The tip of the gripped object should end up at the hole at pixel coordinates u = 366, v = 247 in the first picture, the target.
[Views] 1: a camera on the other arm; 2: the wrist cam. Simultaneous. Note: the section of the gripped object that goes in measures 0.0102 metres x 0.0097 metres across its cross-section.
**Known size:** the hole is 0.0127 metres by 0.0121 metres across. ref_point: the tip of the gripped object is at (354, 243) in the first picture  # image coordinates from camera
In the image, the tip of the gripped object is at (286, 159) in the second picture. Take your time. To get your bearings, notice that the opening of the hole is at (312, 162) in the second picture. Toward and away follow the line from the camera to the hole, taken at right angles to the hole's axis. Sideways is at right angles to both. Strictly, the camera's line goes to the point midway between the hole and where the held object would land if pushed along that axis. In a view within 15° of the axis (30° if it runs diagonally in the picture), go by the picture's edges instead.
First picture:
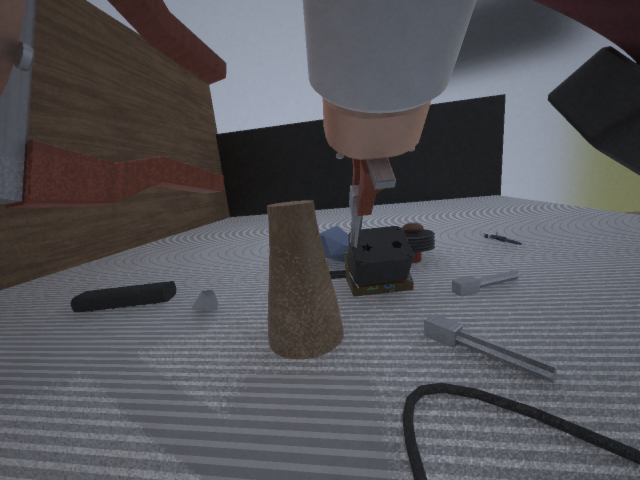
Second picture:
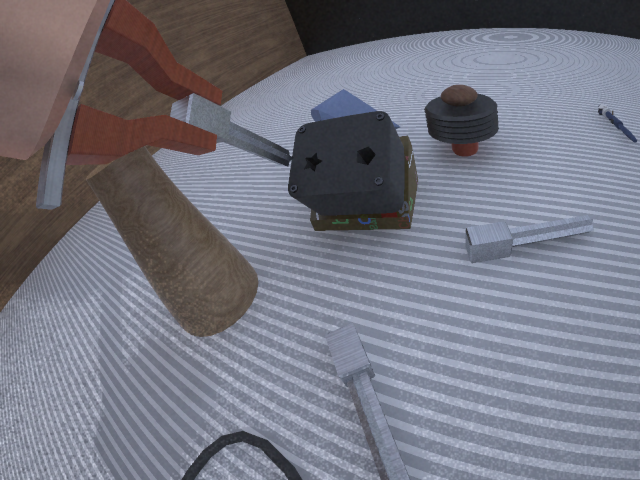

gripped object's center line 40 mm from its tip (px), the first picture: (356, 219)
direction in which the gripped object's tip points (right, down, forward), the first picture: [0.05, 0.56, 0.83]
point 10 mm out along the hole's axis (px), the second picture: (304, 154)
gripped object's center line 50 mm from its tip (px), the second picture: (225, 131)
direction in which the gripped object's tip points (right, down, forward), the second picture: [0.46, 0.04, 0.88]
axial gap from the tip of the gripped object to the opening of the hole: 7 mm
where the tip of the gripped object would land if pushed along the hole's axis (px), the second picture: (292, 164)
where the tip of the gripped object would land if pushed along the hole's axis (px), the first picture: (354, 248)

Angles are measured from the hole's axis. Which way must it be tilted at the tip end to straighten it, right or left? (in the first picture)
right

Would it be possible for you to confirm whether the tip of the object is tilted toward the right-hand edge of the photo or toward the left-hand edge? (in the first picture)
It is tilted toward the left-hand edge.

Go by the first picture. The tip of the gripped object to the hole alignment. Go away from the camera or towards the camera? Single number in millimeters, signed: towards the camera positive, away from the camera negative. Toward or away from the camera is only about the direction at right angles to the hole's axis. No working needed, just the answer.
-3

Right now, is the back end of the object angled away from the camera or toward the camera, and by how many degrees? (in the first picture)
Toward the camera, 10 degrees

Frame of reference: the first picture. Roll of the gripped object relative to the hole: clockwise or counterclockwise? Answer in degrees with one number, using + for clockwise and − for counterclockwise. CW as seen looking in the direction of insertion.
0

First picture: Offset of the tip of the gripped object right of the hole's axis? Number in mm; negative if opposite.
-13

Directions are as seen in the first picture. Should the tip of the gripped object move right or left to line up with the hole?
right
